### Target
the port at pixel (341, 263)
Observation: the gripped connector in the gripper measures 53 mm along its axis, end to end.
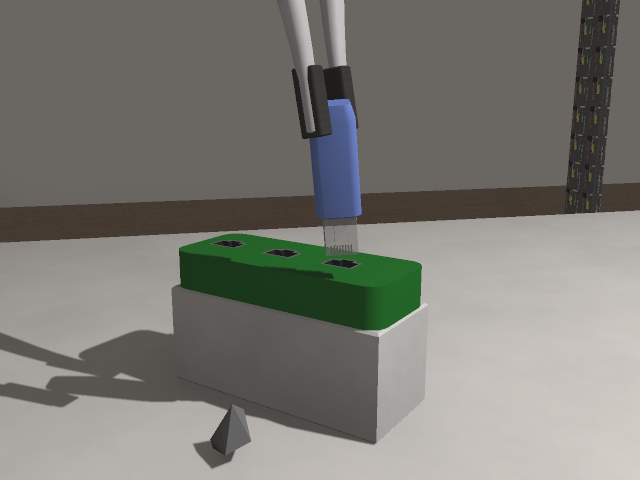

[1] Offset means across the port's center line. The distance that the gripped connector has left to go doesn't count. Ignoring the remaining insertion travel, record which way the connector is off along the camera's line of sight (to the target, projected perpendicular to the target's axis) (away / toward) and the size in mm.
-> Toward, 20 mm

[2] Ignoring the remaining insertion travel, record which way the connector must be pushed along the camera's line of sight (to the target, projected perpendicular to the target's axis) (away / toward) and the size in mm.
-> Away, 20 mm

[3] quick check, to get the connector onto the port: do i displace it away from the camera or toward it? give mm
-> away from the camera, 20 mm

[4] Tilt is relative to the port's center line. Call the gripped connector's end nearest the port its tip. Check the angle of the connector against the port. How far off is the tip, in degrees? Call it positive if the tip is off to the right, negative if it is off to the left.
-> +5°

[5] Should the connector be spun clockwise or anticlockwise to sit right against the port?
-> clockwise

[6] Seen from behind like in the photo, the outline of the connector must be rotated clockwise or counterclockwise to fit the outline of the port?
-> clockwise

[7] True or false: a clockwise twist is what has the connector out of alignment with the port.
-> False

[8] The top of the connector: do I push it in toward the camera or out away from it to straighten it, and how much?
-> Out away from the camera, 9 degrees

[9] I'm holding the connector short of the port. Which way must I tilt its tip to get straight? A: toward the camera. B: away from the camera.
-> A
